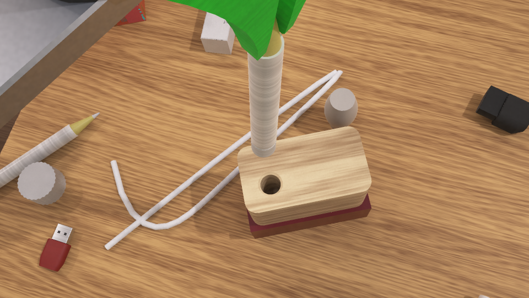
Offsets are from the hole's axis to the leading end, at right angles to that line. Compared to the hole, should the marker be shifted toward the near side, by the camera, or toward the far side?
Toward the far side, 2 mm.

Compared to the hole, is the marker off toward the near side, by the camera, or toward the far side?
Toward the near side, 2 mm.

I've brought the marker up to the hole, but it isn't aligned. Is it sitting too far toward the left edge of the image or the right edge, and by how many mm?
The right edge, 2 mm

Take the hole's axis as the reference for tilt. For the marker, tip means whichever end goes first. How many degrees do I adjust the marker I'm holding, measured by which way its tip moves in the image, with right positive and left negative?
6°

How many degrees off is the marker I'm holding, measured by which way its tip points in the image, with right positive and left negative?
-6°
